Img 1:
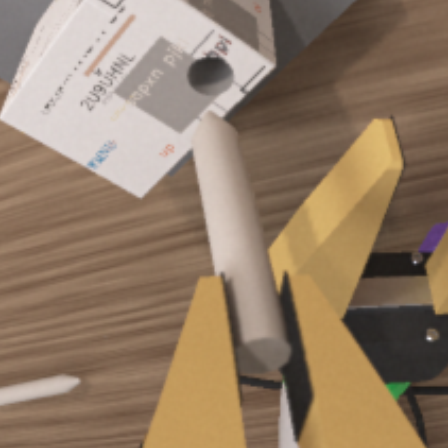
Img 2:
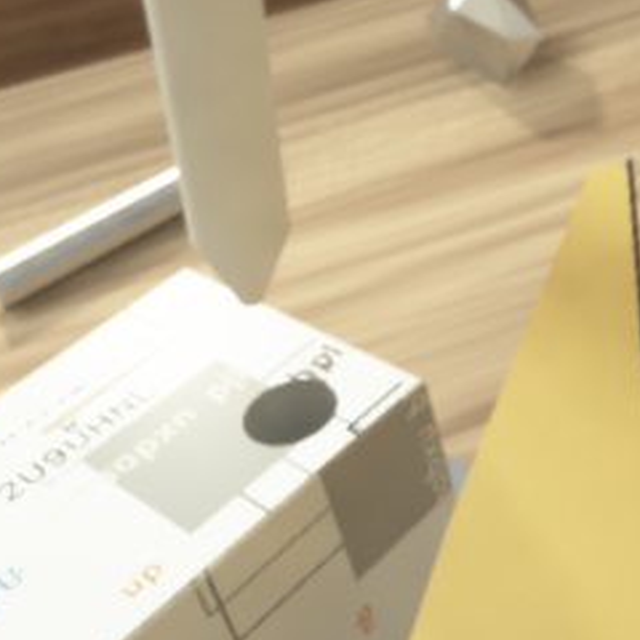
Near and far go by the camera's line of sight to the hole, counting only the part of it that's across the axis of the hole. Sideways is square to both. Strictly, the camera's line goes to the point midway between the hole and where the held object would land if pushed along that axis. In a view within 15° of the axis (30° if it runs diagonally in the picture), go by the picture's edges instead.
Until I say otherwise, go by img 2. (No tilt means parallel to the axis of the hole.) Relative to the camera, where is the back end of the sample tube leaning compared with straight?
Toward the camera
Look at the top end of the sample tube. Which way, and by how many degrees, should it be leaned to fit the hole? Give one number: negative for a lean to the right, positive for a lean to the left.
+8°
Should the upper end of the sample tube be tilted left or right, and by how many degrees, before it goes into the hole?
Left, 8 degrees
